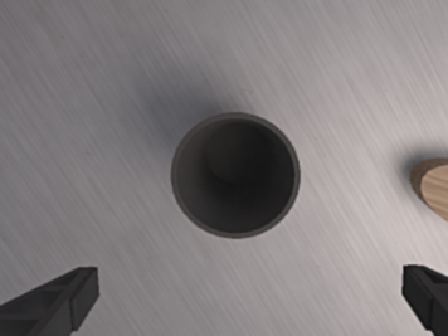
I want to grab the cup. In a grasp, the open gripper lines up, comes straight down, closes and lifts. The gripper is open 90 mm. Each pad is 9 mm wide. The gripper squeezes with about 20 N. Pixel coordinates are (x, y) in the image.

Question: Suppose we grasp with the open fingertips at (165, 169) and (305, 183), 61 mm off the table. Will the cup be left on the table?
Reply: No.
